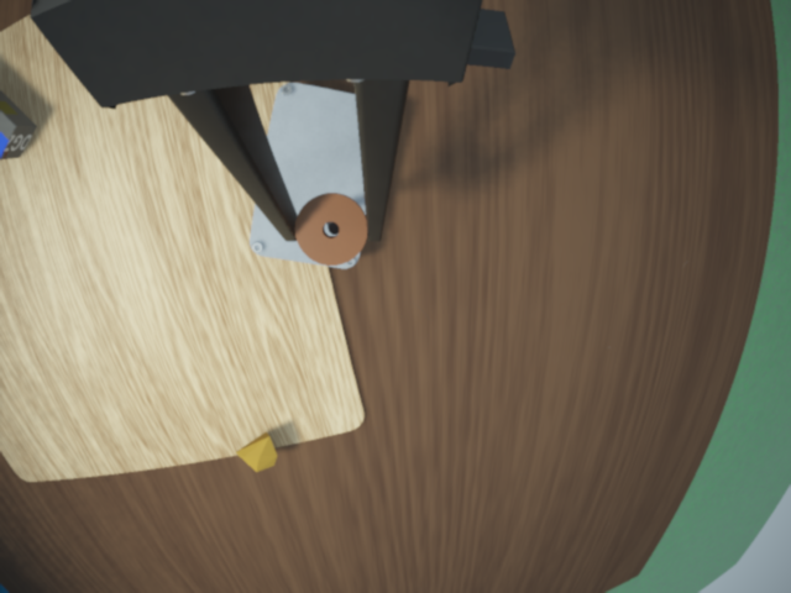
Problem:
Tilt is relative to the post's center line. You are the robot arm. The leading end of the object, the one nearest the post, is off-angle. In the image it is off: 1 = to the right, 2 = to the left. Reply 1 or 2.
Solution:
1
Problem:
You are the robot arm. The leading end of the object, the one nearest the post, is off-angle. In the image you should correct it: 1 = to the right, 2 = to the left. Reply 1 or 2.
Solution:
2
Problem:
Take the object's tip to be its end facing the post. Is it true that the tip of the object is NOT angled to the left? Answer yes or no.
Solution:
yes
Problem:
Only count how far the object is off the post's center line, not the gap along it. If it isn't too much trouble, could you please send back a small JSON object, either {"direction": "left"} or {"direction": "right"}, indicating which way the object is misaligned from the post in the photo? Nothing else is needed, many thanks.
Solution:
{"direction": "left"}
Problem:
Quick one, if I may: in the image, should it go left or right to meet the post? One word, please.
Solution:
right
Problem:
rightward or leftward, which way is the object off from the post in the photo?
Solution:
leftward
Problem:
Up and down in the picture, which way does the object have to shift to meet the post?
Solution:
Down
